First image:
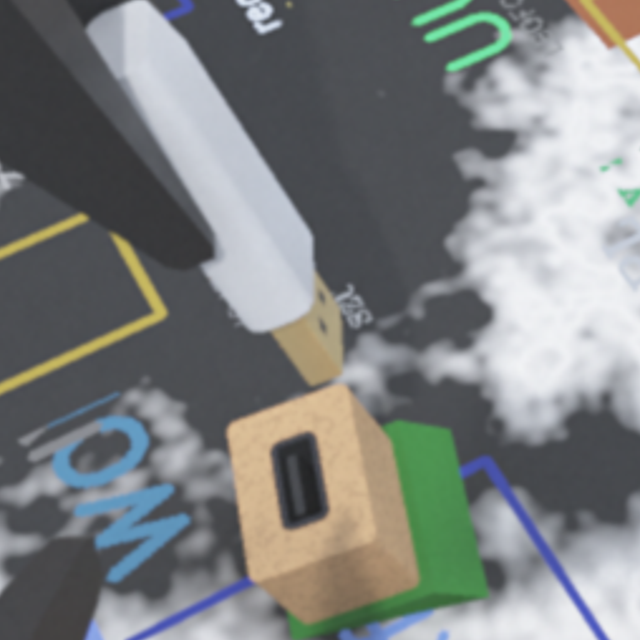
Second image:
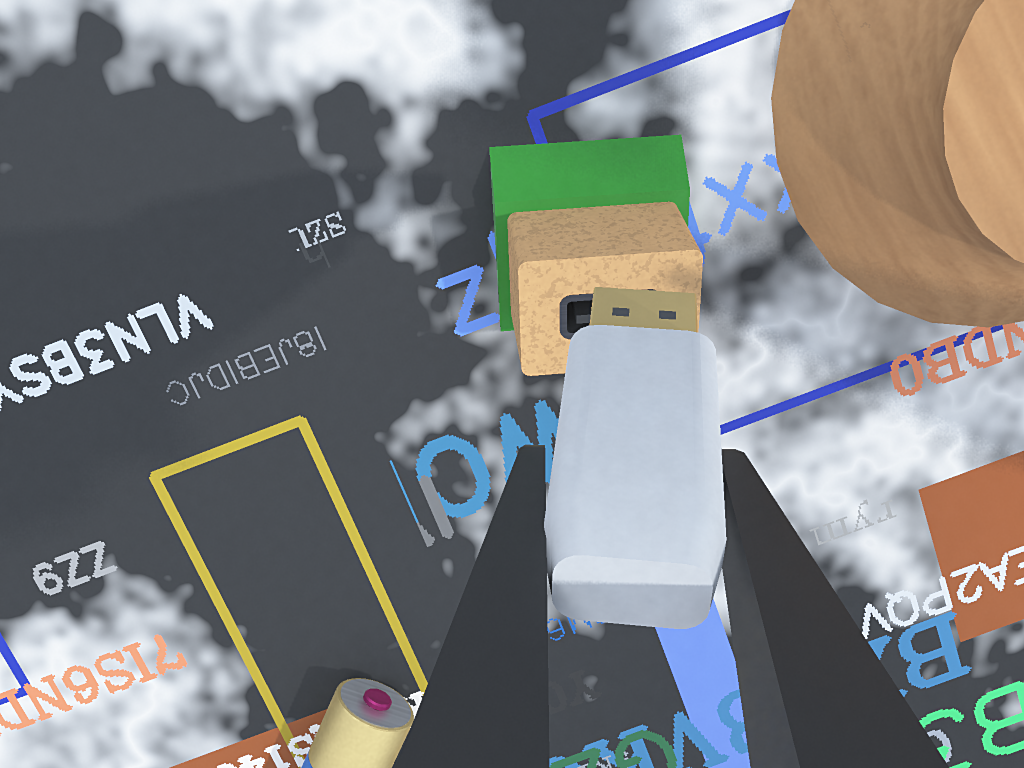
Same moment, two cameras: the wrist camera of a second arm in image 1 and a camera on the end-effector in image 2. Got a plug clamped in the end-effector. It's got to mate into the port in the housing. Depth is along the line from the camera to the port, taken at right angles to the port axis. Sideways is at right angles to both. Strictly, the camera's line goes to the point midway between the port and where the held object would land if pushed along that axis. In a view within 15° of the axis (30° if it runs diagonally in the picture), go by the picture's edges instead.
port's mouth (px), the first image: x=299, y=480
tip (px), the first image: x=326, y=347
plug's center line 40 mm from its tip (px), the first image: x=157, y=104
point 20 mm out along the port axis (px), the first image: x=235, y=414
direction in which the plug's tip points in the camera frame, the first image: [0.33, 0.59, 0.74]
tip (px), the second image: x=643, y=305
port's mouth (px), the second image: x=610, y=314
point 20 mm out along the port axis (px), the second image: x=635, y=388
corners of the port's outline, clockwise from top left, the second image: x=566, y=301, x=654, y=295, x=653, y=326, x=567, y=333
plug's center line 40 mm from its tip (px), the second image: x=633, y=528
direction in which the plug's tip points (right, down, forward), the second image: [0.12, -0.56, 0.82]
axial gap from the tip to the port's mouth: 26.1 mm
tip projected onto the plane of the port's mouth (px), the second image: x=608, y=215
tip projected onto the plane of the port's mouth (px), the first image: x=401, y=440
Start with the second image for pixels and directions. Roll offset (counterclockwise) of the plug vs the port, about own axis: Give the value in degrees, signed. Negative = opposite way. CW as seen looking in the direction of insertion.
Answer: -2
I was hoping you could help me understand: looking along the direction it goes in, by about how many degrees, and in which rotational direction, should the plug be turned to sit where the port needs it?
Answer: 2° counterclockwise
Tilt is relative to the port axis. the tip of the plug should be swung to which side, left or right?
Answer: left
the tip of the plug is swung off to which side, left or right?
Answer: right
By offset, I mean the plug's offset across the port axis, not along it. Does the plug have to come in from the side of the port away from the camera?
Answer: No
